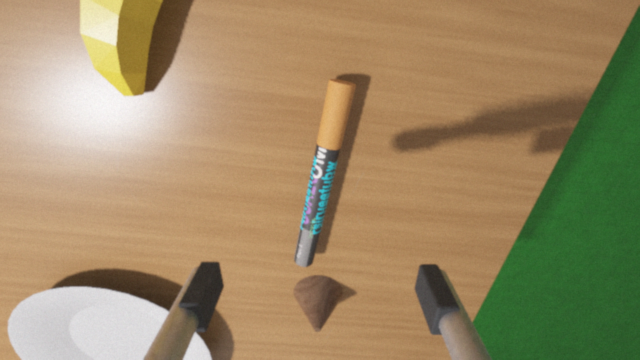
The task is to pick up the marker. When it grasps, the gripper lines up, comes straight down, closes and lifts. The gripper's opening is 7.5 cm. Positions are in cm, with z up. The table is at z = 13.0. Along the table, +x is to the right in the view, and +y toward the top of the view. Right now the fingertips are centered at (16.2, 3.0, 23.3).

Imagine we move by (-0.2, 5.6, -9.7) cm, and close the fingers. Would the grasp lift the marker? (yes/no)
yes
